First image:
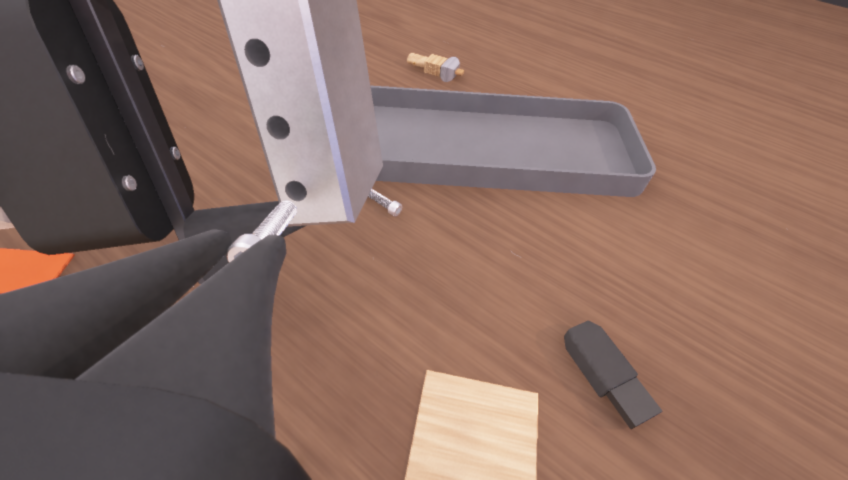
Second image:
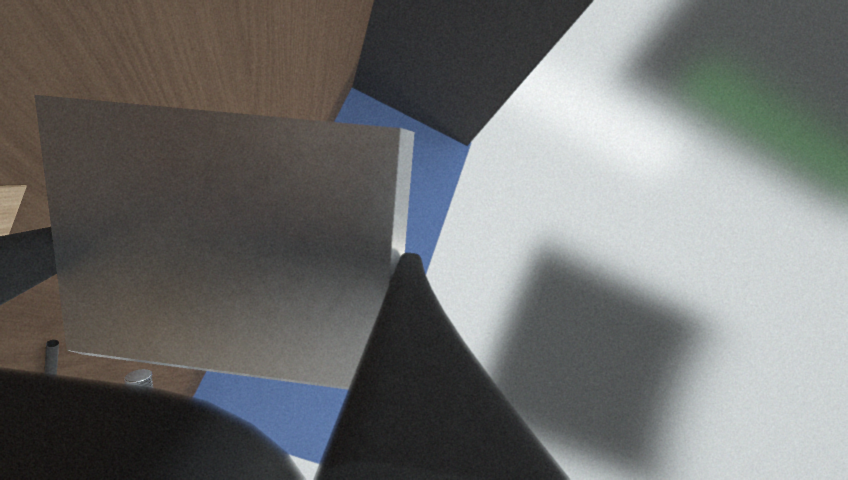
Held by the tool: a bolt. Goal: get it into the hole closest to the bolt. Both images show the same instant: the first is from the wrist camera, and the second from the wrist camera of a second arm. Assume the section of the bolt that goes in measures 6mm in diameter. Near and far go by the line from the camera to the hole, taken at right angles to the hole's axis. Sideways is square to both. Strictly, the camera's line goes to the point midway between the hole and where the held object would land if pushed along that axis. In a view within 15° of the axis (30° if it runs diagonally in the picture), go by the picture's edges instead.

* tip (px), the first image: (288, 208)
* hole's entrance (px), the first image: (295, 191)
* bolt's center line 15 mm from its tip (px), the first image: (268, 231)
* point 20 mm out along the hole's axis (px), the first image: (270, 219)
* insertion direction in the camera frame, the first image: [0.08, -0.50, 0.86]
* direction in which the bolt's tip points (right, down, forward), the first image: [0.08, -0.50, 0.86]
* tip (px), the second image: (138, 374)
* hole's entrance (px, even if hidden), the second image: (146, 348)
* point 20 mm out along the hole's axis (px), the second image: (152, 416)
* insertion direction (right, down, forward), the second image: [0.09, -0.97, -0.23]
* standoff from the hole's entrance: 7.7 mm
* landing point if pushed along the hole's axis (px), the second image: (135, 347)
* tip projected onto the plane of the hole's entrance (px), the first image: (296, 198)
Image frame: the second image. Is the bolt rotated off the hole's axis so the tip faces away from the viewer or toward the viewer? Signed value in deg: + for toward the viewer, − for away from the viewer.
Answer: 0
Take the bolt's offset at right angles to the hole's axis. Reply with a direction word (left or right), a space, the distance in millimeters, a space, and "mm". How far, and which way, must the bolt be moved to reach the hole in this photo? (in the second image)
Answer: right 2.2 mm
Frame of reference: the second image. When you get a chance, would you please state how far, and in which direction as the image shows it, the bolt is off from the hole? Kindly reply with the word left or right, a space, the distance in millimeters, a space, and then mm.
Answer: left 2.2 mm
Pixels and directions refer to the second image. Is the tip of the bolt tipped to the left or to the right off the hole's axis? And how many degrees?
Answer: 0°
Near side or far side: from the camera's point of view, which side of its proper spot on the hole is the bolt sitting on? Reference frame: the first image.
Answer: Far side
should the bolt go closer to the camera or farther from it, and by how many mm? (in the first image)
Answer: closer to the camera, 2.0 mm
